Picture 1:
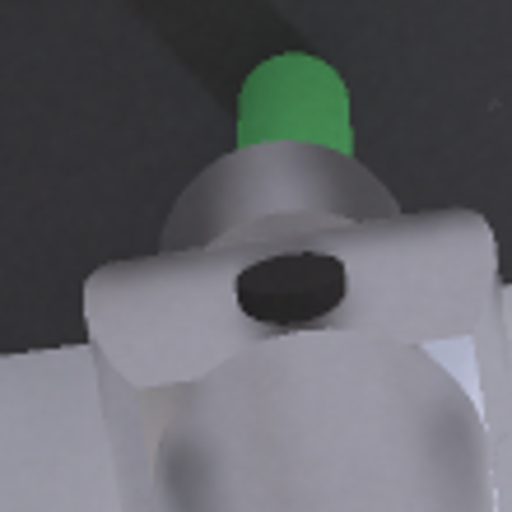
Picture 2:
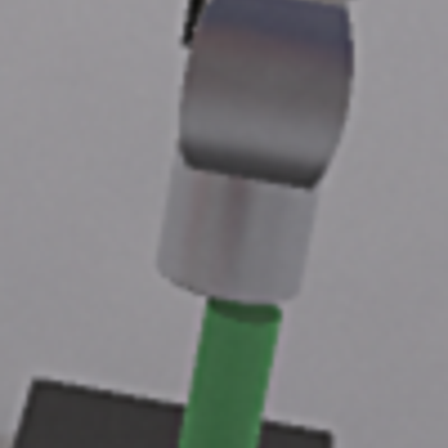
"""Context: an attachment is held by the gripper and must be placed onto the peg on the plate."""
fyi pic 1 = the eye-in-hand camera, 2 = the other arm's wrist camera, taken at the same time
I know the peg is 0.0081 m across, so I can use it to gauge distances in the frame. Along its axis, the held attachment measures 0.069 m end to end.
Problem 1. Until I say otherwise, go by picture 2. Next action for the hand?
Swing the attachment's back end 3.4° toward the viewer, pivoting on its leading end. Move the attachment 2.3 mm to the right. Then slide it straight on.
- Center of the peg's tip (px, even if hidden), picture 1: (296, 275)
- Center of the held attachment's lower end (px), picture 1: (284, 259)
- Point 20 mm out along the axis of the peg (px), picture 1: (298, 403)
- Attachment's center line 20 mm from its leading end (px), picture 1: (306, 386)
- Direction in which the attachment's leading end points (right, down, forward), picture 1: [-0.04, -0.23, 0.97]
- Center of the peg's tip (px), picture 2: (244, 307)
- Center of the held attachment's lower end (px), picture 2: (227, 277)
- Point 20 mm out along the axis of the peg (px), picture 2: (278, 127)
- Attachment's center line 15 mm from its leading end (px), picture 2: (253, 139)
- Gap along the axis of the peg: 3.1 mm
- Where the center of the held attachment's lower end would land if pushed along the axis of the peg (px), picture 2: (222, 304)
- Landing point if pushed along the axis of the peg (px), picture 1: (284, 241)
